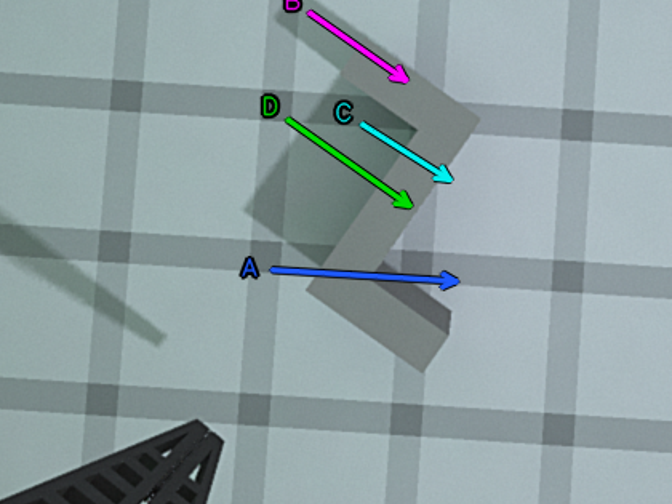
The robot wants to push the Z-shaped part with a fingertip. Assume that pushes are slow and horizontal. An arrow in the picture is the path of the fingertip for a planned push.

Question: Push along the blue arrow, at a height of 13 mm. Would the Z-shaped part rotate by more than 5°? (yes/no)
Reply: yes

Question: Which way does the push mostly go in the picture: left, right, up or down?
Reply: right
